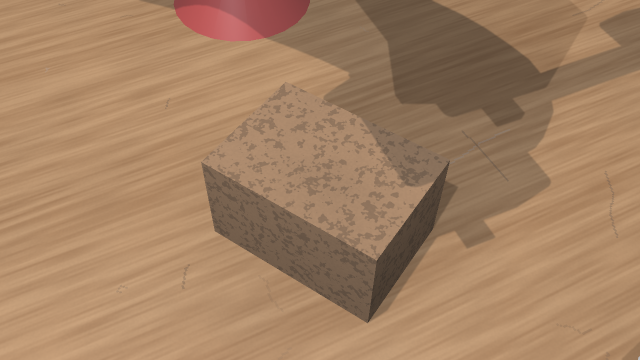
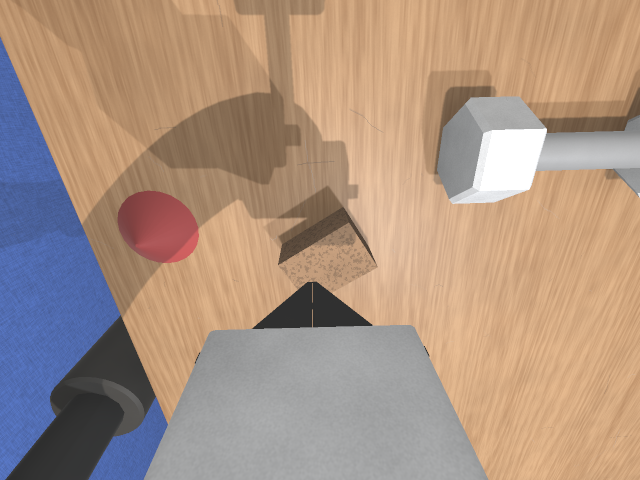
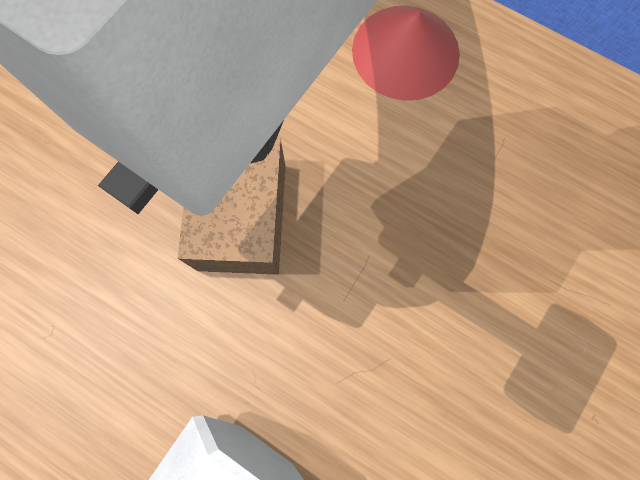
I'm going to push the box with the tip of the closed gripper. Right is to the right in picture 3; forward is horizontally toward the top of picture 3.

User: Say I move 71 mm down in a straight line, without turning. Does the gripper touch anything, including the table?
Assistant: Yes
